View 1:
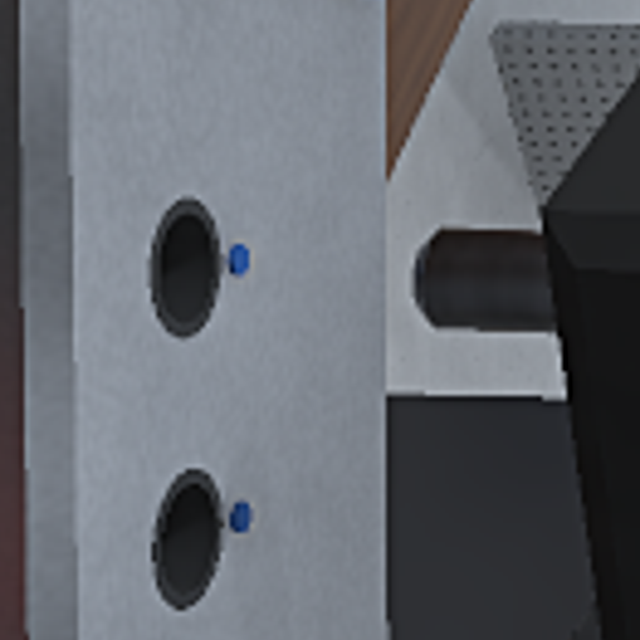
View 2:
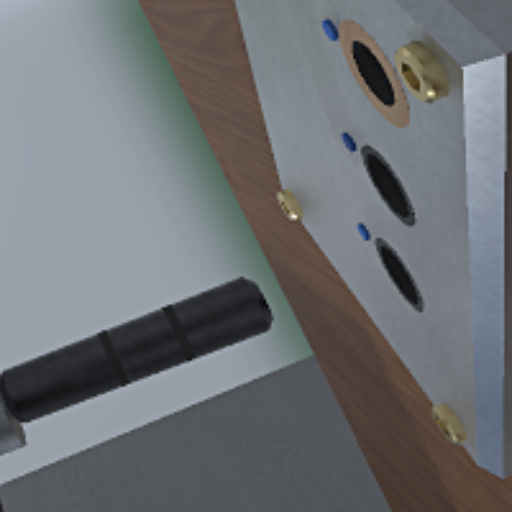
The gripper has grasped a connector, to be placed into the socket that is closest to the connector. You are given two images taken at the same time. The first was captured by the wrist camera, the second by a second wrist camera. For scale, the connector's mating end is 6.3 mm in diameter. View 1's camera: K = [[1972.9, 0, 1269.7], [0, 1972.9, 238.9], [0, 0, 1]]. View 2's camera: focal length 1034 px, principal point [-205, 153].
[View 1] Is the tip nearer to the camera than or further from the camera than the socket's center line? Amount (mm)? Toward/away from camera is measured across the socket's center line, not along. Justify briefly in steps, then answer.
View 1: tip at [425, 277], socket at [186, 268]
View 2: tip at [263, 300], socket at [399, 274]
Let g be the gap along the axis, d the offset away from view 1's camera, and s the offset downward in view 1
s ≈ 0.2 mm
In view 1 it looks 13.0 mm out along the axis: 0.9 g + 0.44 d = 13.0
In view 2 it looks -3.0 mm across the axis (down is positive): -0.93 d - 0.38 s = -3.0
Solving: g = 12.9 mm, d = 3.1 mm
Final answer: 3.1 mm further
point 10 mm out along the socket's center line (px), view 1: [355, 272]
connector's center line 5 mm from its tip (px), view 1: [508, 280]
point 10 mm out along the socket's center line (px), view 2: [305, 314]
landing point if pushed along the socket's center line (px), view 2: [381, 249]
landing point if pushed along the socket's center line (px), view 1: [211, 272]

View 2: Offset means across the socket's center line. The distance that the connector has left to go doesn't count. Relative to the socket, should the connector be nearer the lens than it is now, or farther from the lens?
Nearer

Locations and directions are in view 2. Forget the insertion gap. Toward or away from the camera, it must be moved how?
Toward the camera
